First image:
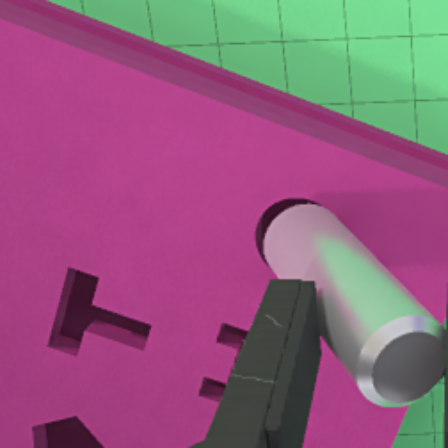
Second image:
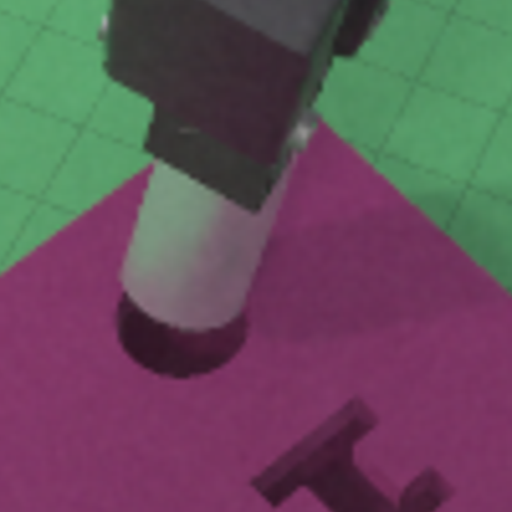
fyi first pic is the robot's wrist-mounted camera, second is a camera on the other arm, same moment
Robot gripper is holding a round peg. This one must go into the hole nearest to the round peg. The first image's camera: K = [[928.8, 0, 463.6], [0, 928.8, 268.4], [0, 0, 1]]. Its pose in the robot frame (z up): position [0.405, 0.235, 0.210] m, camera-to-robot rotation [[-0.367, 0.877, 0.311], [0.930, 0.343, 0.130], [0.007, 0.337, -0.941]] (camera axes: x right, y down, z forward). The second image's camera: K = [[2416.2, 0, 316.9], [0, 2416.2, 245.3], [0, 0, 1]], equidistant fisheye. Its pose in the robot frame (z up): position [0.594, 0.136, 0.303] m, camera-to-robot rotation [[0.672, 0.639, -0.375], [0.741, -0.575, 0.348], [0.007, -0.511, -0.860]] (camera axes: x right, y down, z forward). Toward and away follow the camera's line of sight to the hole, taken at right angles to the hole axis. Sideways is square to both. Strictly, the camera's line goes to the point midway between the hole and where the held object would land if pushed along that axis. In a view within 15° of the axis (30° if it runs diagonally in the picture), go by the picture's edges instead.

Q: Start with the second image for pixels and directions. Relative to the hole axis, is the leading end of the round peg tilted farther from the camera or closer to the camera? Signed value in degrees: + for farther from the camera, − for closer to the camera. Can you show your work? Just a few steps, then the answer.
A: Leading end at (178, 297)
10 mm back along its center line: (198, 238)
If it were straight, that would be at (174, 257)
The difference has a component of 22.1 px farther from the camera
At about 6.84 px/mm, that's 22.1 / 6.84 = 3.2 mm
Its rear end leans asin(3.2 / 10) = 19° that way, so its leading end points closer to the camera
Answer: -19

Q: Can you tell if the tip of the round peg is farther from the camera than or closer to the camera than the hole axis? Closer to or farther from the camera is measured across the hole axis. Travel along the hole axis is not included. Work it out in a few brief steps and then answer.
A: The second image: leading end at (178, 297), hole at (182, 318)
The first image: leading end at (300, 238), hole at (298, 239)
Let g be the gap along the axis, d the offset away from the second image's camera, and s the offset to the right in the second image
s ≈ -0.4 mm
In the second image it looks 2.7 mm out along the axis: 0.49 g + 0.87 d = 2.7
In the first image it looks -0.3 mm out along the axis: 0.35 g - 0.82 d + 0.45 s = -0.3
Solving: g = 3.0 mm, d = 1.4 mm
Answer: farther

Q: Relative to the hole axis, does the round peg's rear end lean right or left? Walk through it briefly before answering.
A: Leading end at (178, 297)
10 mm back along its center line: (198, 238)
If it were straight, that would be at (174, 257)
The difference has a component of 25.7 px right
At about 7.96 px/mm, that's 25.7 / 7.96 = 3.2 mm
Its rear end leans asin(3.2 / 10) = 19° that way, so its leading end points left
Answer: right

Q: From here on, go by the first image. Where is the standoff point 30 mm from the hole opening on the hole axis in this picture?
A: (270, 292)

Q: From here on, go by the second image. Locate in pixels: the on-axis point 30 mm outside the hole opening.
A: (172, 195)

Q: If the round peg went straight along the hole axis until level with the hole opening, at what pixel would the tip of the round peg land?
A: (179, 308)

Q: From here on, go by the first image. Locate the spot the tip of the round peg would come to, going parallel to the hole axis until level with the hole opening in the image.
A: (303, 234)
